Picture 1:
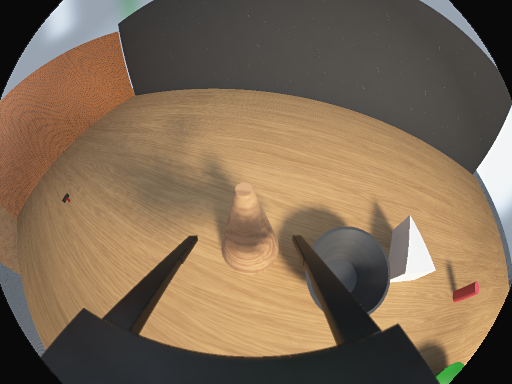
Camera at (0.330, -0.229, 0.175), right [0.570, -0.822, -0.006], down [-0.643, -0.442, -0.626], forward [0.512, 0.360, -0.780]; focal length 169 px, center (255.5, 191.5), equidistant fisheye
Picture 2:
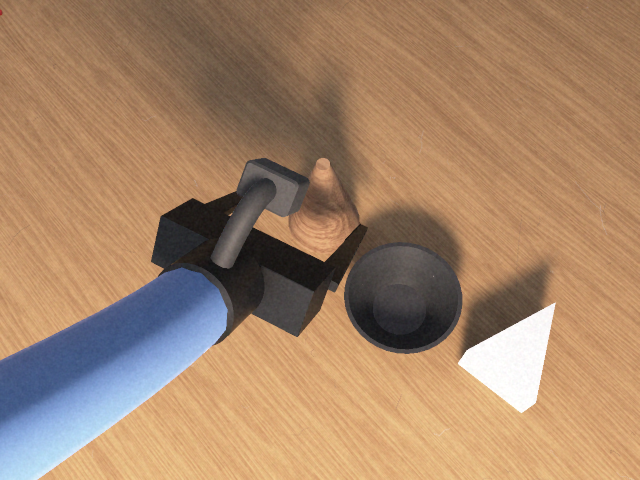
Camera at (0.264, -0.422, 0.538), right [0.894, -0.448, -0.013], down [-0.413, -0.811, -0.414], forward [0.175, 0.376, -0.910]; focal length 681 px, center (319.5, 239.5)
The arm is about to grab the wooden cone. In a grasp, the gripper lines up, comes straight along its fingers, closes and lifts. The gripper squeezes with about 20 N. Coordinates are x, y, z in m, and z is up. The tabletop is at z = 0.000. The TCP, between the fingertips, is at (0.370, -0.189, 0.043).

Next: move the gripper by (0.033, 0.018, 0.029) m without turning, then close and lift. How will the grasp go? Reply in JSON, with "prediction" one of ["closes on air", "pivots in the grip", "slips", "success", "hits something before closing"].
{"prediction": "success"}

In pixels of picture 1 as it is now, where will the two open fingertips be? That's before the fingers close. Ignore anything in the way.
(201, 183) and (297, 182)
